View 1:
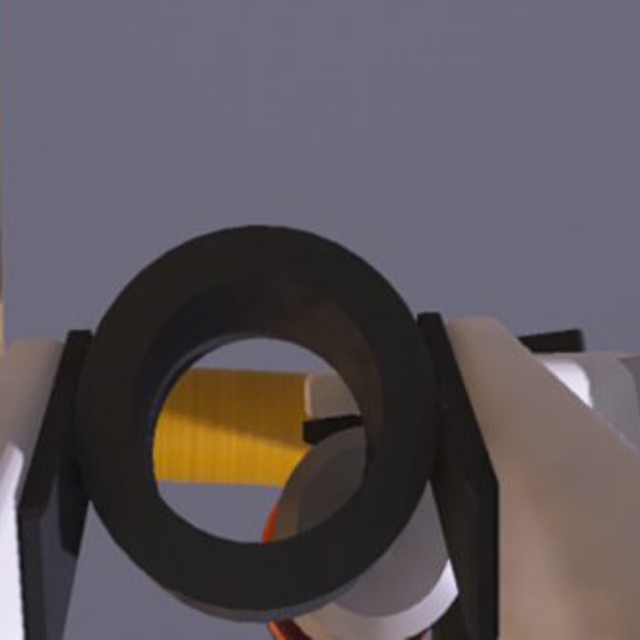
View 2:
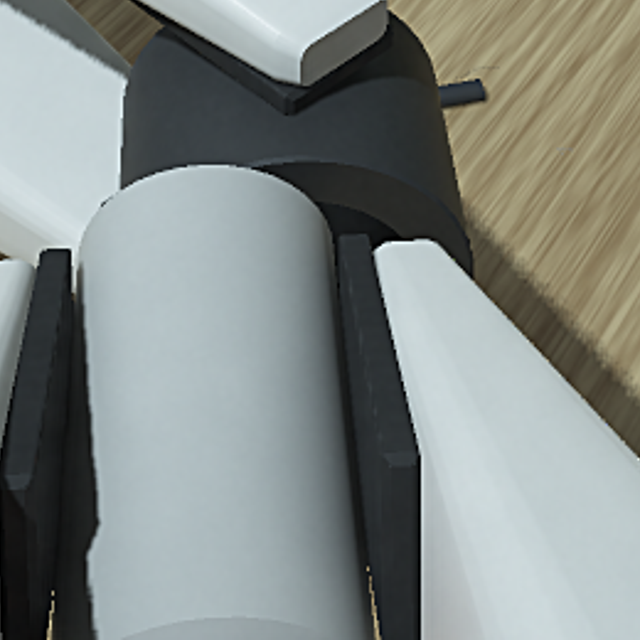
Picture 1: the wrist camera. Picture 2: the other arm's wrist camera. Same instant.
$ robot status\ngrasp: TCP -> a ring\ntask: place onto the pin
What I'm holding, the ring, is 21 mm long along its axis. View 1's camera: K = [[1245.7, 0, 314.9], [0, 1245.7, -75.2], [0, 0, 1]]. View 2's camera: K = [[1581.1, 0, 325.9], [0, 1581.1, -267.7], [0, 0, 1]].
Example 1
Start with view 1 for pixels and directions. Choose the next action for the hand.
Shift the ring 11 mm to the right and 6 mm toward the bottom of the picture. Then push it straight on.
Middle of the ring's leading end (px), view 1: (259,447)
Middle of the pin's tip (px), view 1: (374,528)
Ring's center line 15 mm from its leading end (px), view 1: (258,416)
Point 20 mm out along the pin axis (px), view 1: (392,500)
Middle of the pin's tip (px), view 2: (206,237)
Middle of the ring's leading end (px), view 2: (296,291)
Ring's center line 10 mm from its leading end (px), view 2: (288,196)
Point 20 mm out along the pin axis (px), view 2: (202,53)
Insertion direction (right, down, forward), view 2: [0.08, 0.49, -0.87]
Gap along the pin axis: 4 mm
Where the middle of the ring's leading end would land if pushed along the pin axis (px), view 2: (299,329)
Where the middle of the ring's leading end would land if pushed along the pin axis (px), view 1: (260,453)
